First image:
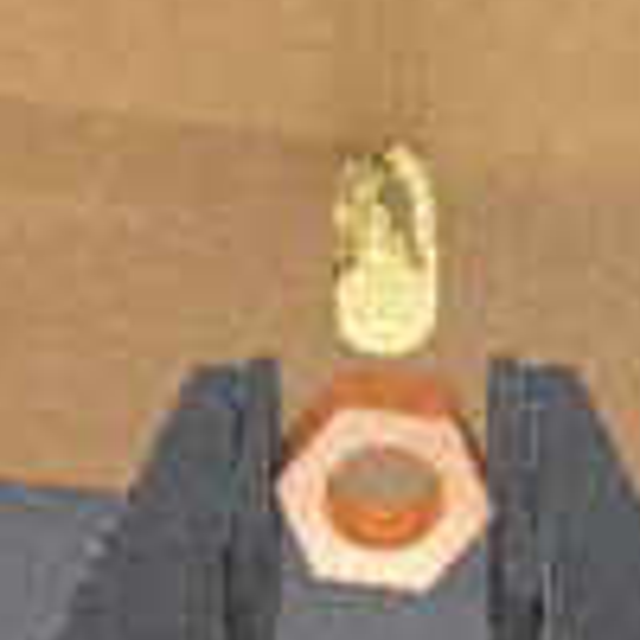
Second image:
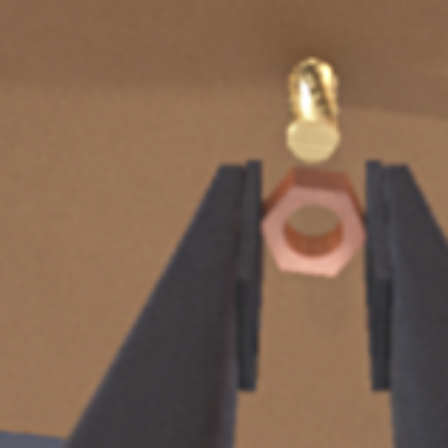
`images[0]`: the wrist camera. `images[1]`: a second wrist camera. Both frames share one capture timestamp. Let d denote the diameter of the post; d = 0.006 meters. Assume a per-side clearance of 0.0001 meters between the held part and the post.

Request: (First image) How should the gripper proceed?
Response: It's lined up and straight, so slide it straight on.
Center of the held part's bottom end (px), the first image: [384, 453]
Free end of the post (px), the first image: [385, 310]
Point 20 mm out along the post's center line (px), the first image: [385, 472]
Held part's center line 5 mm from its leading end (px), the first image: [384, 498]
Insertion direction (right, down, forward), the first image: [0.00, -0.47, 0.88]
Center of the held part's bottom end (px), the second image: [313, 209]
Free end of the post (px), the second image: [313, 140]
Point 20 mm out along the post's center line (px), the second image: [313, 220]
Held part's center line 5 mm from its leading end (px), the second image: [313, 231]
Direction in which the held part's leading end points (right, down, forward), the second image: [0.00, -0.47, 0.88]
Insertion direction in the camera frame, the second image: [0.00, -0.47, 0.88]
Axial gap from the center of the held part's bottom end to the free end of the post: 18 mm
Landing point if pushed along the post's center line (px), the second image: [313, 139]
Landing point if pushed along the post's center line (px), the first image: [384, 312]
